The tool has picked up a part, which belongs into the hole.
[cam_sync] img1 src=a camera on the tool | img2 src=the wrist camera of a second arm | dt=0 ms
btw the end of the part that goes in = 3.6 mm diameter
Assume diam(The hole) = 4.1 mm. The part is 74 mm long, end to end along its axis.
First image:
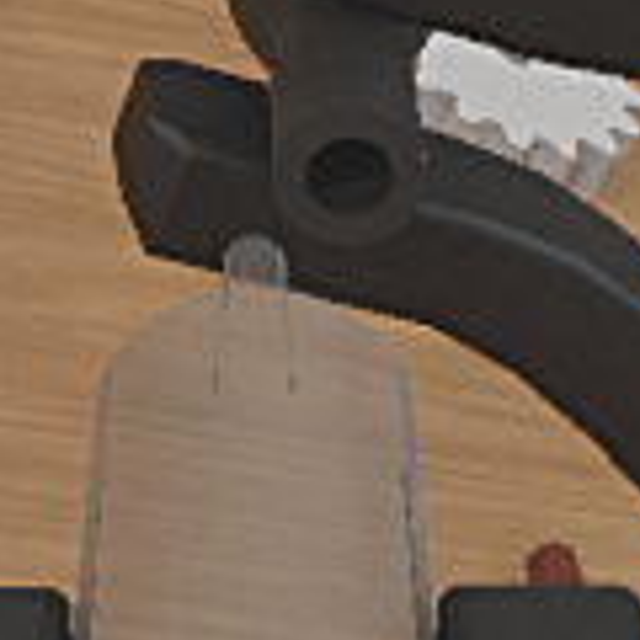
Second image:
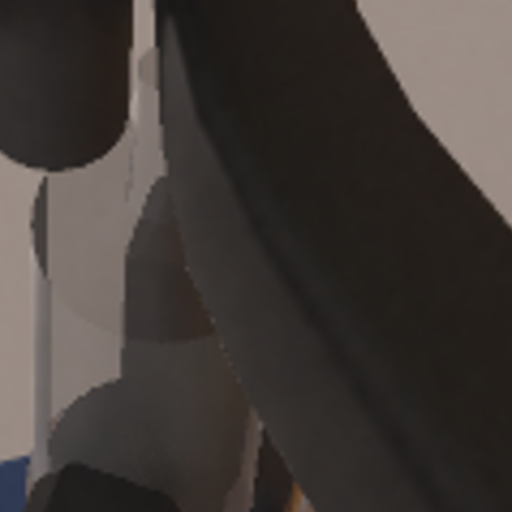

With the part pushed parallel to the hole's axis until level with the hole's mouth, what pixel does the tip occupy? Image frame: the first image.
(254, 257)
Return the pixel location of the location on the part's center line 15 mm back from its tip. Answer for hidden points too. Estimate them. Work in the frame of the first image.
(254, 438)
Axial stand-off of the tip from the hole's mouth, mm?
0.5 mm
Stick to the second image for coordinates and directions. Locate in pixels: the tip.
(168, 67)
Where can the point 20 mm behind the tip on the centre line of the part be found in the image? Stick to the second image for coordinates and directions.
(155, 285)
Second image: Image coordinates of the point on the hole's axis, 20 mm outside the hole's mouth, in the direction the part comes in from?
(54, 324)
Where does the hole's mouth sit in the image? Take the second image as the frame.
(54, 106)
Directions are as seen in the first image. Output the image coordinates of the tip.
(254, 263)
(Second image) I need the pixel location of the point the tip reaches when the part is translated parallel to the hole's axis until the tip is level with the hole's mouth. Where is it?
(168, 61)
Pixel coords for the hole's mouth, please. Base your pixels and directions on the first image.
(349, 177)
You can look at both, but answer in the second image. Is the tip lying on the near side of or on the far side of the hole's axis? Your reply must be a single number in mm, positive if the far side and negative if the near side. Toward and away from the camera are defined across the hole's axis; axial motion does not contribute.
2.9
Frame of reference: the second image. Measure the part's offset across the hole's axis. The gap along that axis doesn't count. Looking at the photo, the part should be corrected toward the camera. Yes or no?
Yes
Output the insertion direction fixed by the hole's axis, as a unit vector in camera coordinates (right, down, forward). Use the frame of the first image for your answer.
[-0.03, -0.54, 0.84]
